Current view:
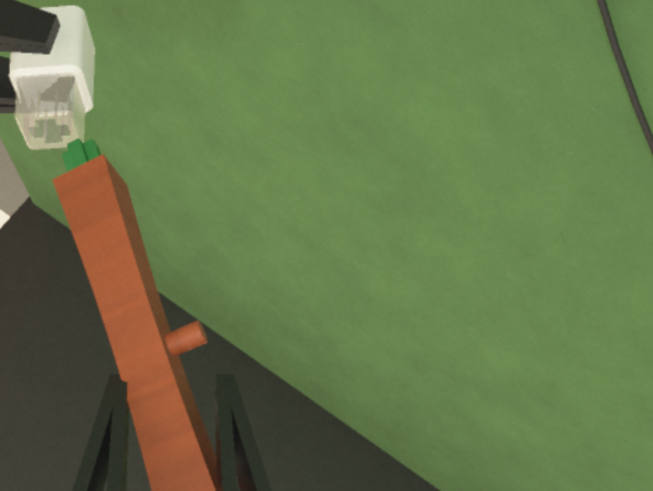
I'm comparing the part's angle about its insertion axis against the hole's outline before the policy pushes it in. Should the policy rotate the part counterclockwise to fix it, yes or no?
No.
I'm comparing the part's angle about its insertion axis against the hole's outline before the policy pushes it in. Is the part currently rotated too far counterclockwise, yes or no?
Yes.
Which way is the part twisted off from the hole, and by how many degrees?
Counterclockwise, 12°
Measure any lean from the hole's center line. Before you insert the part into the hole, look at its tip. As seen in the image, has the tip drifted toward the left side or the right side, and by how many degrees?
The left side, 17 degrees
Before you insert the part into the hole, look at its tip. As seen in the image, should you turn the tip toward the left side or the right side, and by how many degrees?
The right side, 17 degrees
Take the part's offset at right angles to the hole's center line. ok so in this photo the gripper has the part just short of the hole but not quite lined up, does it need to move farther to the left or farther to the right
farther to the left
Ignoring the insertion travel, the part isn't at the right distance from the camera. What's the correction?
Move it farther from the camera.
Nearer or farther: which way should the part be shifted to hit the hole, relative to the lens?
Farther
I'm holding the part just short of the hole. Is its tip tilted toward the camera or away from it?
Away from the camera.
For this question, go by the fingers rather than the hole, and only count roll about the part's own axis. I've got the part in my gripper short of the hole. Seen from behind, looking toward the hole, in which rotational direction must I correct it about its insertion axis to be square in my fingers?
Clockwise
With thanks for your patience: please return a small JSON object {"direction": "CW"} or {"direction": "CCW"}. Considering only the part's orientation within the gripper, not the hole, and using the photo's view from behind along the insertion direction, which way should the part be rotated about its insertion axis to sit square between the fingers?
{"direction": "CW"}
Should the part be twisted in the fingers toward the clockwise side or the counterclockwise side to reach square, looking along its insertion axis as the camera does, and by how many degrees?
the clockwise side, 19 degrees
